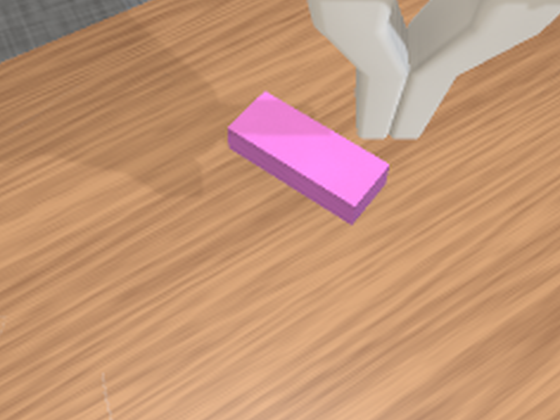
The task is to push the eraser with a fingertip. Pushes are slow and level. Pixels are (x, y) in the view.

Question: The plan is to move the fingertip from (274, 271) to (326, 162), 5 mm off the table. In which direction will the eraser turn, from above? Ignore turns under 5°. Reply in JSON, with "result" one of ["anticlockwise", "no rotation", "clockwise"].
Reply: {"result": "anticlockwise"}
